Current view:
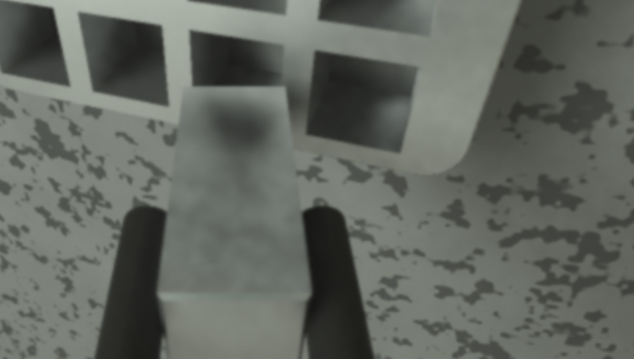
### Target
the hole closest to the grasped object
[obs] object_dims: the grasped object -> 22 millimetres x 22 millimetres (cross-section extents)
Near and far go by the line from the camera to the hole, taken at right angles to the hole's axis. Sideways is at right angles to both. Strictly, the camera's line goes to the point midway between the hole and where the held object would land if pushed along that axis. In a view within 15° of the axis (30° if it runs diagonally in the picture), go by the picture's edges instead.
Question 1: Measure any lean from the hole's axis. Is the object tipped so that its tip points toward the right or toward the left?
Its tip points toward the left.
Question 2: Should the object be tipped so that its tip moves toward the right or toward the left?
Its tip should move toward the right.
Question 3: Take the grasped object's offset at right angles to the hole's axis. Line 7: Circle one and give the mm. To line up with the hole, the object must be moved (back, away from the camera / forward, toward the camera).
Forward, toward the camera, 2.8 mm
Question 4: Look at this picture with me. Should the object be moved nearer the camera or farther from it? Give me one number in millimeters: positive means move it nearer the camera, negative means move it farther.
+2.8 mm
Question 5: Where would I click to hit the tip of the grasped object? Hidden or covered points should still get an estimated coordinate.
(234, 126)
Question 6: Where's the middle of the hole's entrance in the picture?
(235, 81)
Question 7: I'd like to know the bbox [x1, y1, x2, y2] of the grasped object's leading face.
[187, 88, 281, 160]
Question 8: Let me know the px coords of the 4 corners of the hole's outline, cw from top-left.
(189, 29), (284, 45), (278, 129), (193, 112)
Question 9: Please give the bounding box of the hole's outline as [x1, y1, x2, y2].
[189, 29, 284, 129]
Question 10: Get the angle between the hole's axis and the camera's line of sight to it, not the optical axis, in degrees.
36 degrees
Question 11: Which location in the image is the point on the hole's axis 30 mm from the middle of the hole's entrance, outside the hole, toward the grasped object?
(186, 153)
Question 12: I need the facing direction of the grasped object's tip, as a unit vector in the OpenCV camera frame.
[0.00, -0.66, 0.75]
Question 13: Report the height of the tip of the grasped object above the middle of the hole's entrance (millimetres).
11.0 mm
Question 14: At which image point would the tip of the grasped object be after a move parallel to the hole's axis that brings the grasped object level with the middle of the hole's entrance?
(249, 101)
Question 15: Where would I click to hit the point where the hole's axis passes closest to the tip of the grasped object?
(219, 104)
